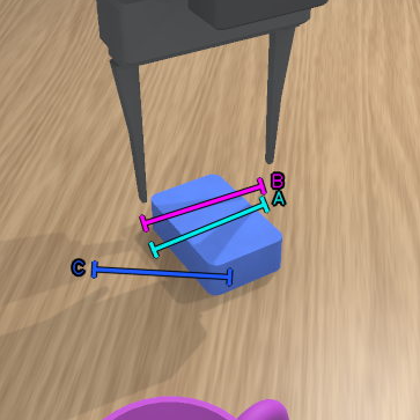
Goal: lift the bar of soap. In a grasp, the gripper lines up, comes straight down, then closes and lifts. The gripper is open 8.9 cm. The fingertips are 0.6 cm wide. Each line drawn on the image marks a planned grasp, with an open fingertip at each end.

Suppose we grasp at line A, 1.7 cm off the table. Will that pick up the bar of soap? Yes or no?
Yes
